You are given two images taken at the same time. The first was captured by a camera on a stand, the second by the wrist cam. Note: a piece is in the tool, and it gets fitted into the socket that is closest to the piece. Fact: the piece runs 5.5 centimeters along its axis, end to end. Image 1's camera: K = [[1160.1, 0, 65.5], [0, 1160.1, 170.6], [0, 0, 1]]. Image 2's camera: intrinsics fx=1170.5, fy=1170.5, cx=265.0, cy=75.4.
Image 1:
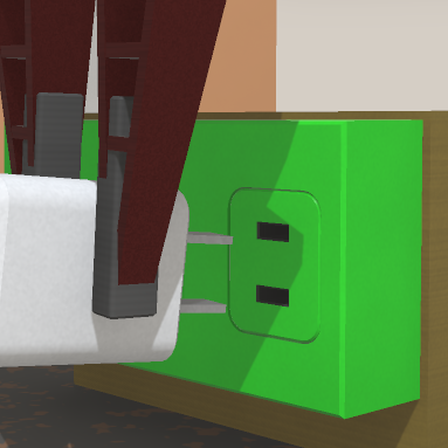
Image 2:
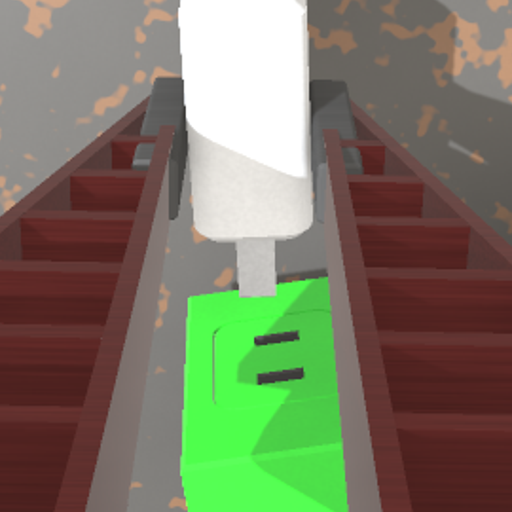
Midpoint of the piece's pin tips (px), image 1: (219, 272)
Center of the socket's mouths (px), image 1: (272, 263)
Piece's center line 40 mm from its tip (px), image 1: (40, 268)
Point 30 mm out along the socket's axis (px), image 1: (163, 277)
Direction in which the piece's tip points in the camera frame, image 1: [0.83, 0.06, 0.56]
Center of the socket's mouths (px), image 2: (278, 356)
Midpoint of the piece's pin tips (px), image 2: (257, 275)
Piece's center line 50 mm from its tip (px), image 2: (244, 6)
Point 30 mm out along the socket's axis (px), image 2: (255, 205)
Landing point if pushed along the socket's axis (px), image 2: (270, 357)
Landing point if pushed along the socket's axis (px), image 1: (278, 264)
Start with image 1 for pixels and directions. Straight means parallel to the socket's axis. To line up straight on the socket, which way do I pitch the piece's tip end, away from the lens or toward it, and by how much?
Away from the lens, 4.2°
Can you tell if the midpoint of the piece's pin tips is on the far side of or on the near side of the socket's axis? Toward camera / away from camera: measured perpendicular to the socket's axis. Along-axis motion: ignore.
Near side
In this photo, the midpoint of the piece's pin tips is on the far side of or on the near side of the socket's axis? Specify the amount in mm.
Near side, 1 mm
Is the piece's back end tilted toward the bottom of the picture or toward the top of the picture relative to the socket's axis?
Up
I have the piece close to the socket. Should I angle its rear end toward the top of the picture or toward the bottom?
Bottom
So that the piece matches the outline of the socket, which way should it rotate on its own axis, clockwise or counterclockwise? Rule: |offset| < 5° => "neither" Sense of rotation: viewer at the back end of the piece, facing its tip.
neither
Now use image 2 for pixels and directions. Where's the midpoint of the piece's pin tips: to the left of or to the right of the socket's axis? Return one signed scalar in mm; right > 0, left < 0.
-1
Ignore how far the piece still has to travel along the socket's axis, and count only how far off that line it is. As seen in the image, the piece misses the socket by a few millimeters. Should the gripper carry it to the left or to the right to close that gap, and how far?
To the right, 1 mm
